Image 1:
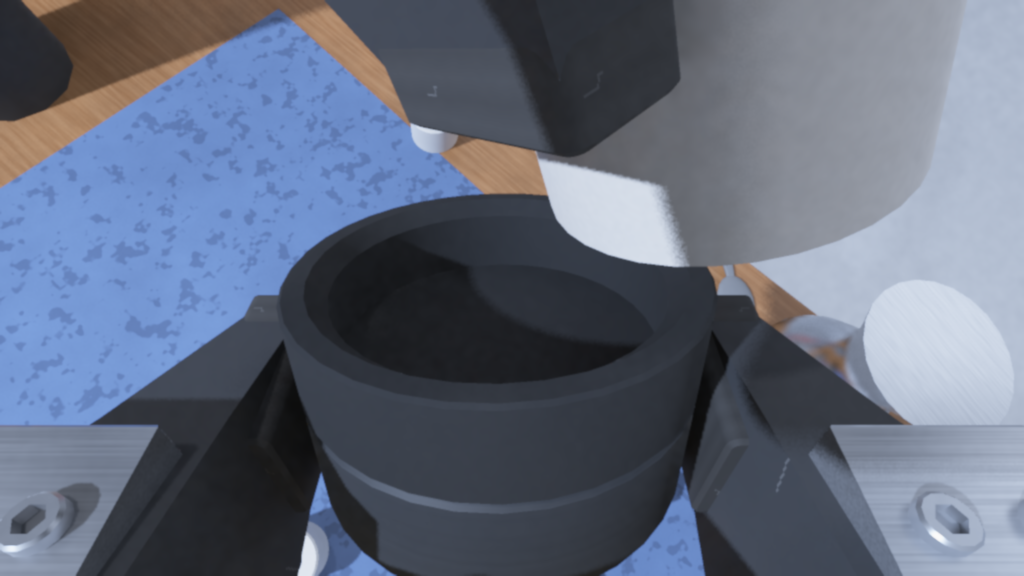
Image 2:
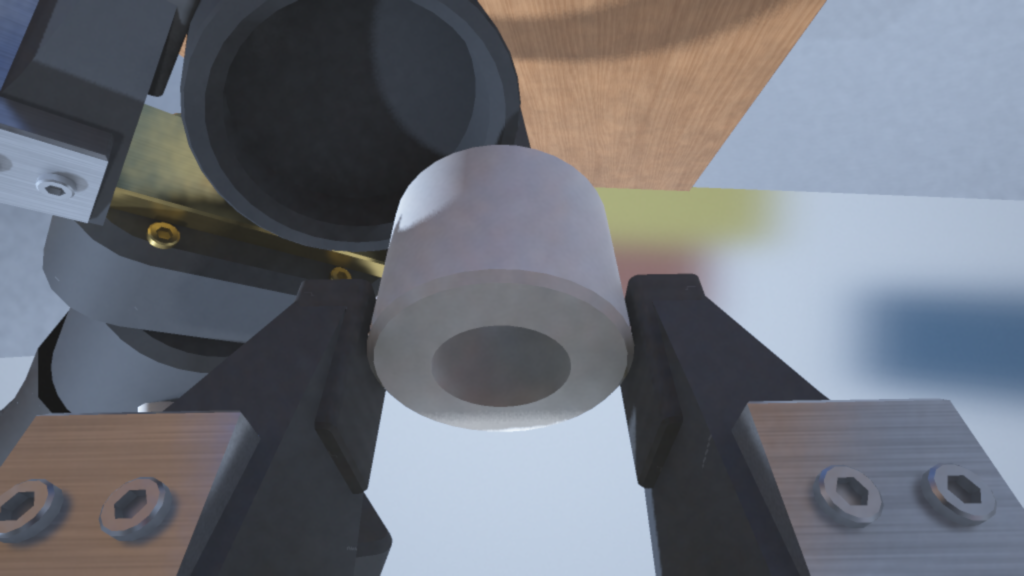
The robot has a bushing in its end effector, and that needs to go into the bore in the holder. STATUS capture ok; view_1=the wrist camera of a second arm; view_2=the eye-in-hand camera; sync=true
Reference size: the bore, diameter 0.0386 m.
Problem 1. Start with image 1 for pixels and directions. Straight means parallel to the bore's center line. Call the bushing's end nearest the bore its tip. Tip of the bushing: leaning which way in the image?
Right
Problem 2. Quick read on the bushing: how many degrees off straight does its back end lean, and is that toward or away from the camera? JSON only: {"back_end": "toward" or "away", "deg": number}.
{"back_end": "toward", "deg": 12}
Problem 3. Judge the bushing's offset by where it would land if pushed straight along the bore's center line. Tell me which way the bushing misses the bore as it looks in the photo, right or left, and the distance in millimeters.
Right, 22.2 millimeters
